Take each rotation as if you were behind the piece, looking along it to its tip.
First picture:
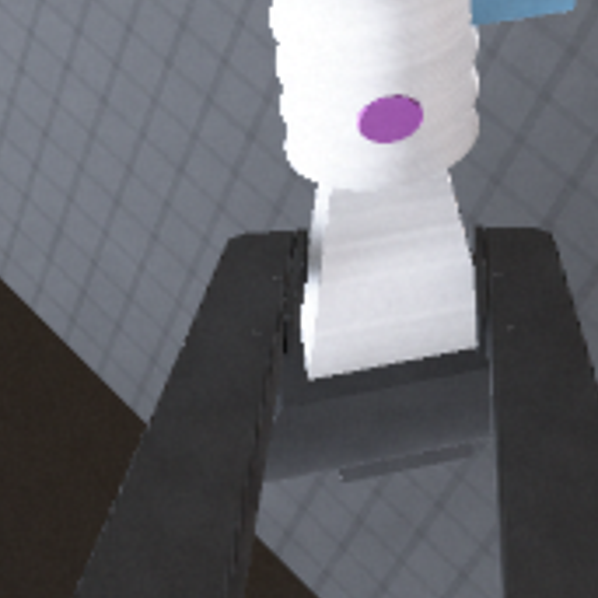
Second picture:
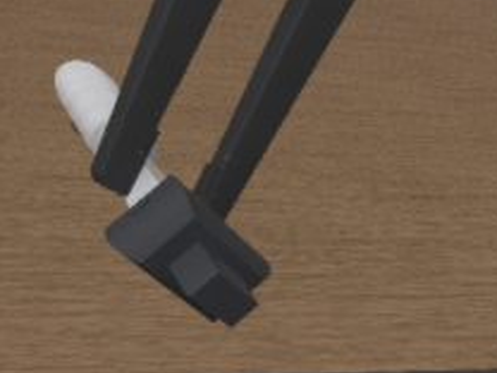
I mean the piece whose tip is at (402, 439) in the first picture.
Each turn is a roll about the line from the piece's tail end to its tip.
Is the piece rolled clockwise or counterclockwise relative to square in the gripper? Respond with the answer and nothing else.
Counterclockwise
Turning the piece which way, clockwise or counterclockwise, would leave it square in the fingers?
Clockwise
